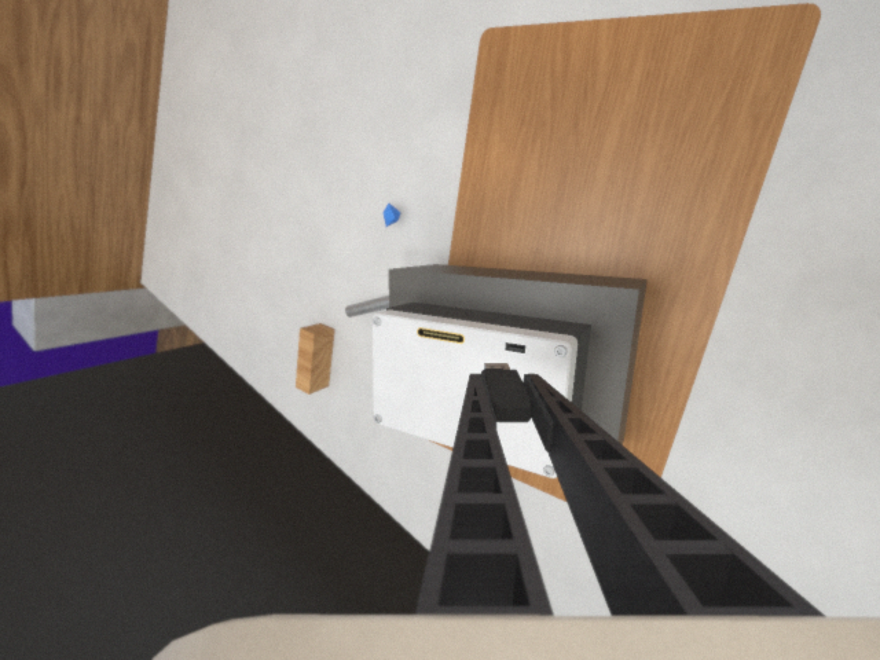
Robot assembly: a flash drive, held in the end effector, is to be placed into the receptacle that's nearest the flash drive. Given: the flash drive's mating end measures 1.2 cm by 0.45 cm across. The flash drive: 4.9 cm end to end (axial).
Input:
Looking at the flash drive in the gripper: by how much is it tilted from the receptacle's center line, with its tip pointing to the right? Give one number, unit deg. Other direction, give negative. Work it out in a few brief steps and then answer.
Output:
Tip at (495, 366)
30 mm back along its center line: (505, 393)
If it were straight, that would be at (469, 385)
The difference has a component of 32.4 px to the right
At about 2.16 px/mm, that's 32.4 / 2.16 = 15.0 mm
Its rear end leans asin(15.0 / 30) = 30° that way, so its tip points to the left
Final answer: -30

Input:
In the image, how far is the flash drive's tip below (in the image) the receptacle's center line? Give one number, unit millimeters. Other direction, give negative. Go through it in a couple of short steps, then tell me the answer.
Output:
Tip at (495, 366), receptacle at (515, 347)
Gap along the axis ≈ 39.4 mm
Pushed straight in, it lands at (521, 348)
Its miss has a component of 0.0 px toward the bottom of the picture
Scale that way ≈ 1.65 px/mm
Offset = 0.0 / 1.65 = 0.0 mm
Final answer: 0.0

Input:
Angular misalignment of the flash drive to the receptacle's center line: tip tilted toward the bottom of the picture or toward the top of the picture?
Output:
Up
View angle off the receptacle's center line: 24°
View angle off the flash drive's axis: 23°
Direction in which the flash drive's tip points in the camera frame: [0.00, -0.29, 0.96]
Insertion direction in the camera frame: [0.50, -0.19, 0.85]
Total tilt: 30°
